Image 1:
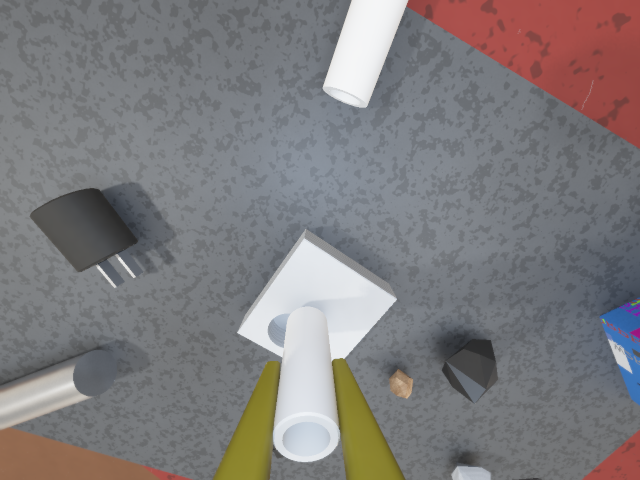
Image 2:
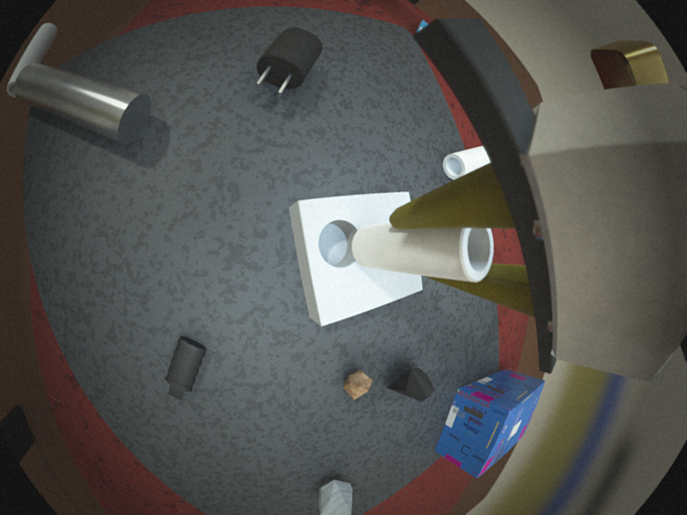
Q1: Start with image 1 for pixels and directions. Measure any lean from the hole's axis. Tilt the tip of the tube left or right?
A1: Right
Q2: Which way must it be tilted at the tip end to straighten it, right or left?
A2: right
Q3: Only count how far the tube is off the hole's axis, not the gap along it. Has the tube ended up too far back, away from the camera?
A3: No
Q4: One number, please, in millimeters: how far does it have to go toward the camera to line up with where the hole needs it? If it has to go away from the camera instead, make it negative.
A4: -9.7 mm
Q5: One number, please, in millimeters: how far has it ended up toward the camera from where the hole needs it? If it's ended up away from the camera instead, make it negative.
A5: +9.7 mm
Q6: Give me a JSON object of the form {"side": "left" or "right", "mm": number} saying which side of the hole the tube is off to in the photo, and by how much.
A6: {"side": "right", "mm": 9.5}
